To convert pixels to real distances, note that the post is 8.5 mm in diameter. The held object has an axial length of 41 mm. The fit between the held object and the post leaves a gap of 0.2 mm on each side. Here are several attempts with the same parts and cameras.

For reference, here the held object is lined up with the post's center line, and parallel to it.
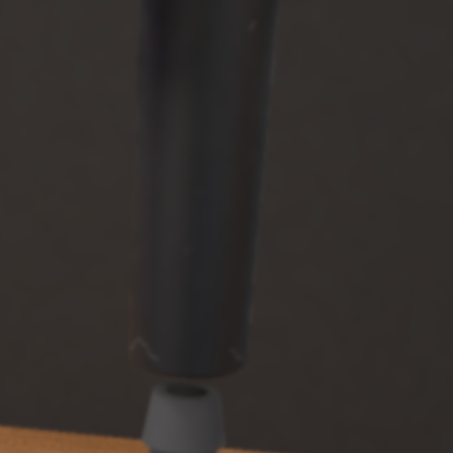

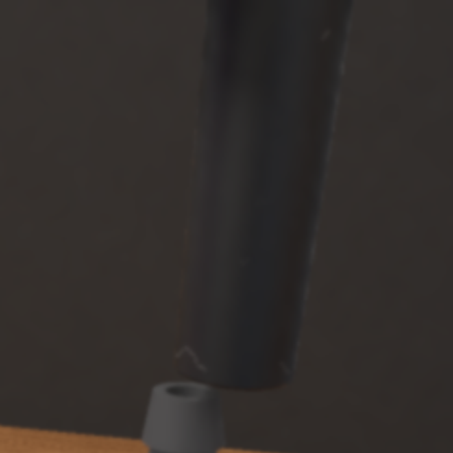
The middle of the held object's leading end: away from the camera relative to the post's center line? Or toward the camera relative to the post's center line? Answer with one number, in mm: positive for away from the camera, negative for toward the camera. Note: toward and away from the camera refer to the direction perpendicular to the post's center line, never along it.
-2.1
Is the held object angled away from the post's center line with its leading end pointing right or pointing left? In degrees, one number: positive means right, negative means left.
-2
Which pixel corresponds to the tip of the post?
[186, 391]
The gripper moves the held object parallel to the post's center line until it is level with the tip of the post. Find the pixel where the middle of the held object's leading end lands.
[231, 400]

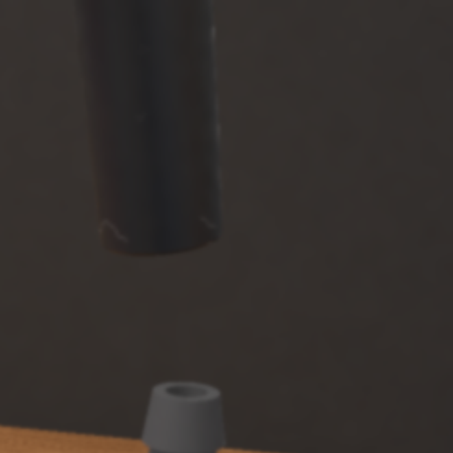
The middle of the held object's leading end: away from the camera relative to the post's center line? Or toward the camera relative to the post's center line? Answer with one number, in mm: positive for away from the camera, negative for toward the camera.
2.1
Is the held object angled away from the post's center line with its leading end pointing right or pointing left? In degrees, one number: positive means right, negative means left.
8
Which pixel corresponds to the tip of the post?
[186, 391]
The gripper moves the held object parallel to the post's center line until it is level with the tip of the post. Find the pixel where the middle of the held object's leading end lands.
[156, 384]
